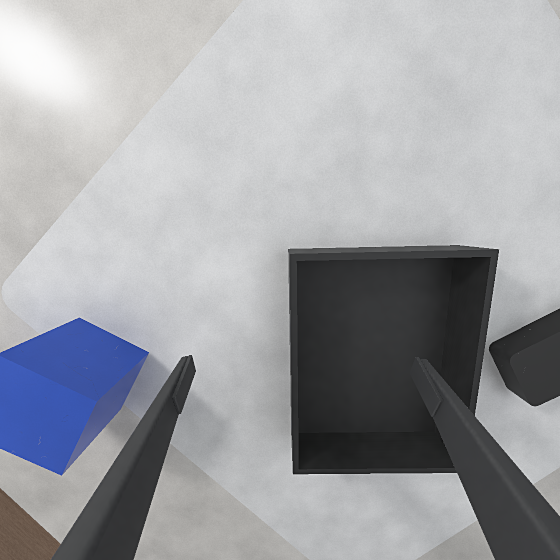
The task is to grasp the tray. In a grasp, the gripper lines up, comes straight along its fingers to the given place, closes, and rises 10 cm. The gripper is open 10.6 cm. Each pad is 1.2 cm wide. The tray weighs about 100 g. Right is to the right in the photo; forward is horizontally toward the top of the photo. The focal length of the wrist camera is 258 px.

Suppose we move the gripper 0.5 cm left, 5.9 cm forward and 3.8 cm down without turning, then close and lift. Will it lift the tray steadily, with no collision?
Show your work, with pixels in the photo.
Open fingertips: [200, 238] and [382, 239]
Their height above the table: 2.3 cm
Way in: a finger hits the tray at [389, 256].
Answer: No

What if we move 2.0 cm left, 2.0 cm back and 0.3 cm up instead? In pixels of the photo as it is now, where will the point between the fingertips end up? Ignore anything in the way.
[261, 405]

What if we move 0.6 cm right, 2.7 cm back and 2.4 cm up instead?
[319, 452]
